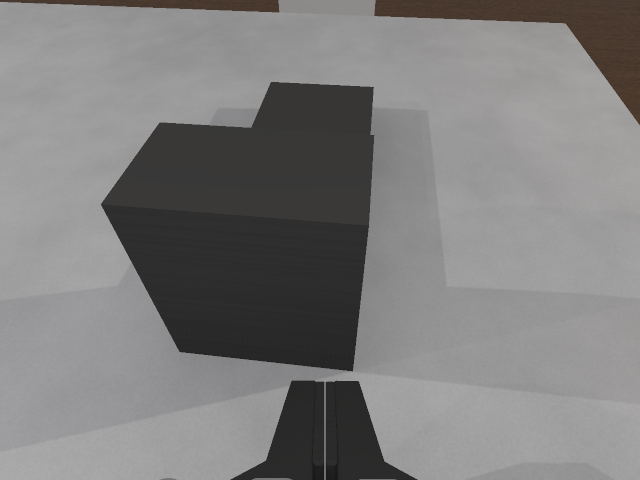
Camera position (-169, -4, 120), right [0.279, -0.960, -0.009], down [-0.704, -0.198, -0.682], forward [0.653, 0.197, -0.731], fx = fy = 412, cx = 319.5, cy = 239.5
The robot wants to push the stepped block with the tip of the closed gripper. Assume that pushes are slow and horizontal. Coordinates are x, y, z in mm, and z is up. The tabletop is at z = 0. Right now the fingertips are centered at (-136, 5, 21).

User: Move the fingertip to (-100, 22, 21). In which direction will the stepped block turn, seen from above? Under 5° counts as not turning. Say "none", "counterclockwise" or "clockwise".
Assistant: none

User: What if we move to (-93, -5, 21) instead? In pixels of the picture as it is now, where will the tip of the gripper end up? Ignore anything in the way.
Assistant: (397, 289)

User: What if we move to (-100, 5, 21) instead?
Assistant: (358, 300)

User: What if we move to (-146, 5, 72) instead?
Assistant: (303, 360)

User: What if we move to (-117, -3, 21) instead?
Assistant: (375, 359)
